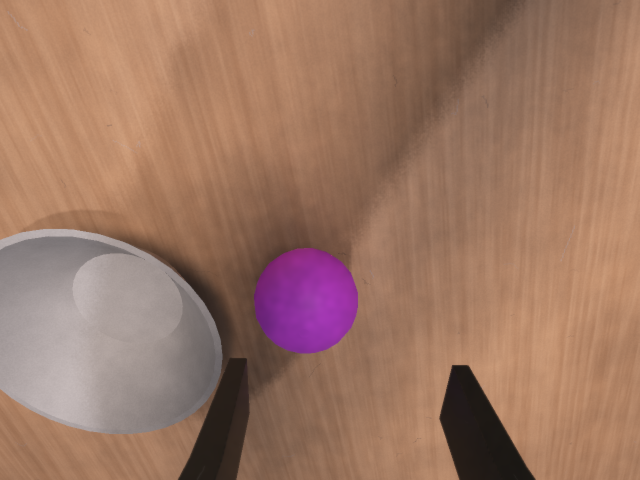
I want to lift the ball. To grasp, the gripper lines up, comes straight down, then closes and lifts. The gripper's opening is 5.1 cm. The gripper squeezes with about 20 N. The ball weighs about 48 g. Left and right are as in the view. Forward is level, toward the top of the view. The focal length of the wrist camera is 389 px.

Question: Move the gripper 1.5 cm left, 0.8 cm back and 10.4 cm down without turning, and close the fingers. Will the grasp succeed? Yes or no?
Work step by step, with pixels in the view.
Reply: Open fingertips: (253, 240) and (354, 244)
Their height above the table: 1.7 cm
Way in: clear.
The fingers overlap it by 2.8 cm from their tips.
They meet a corner or a slope.
That's too steep for friction to hold.
Answer: No
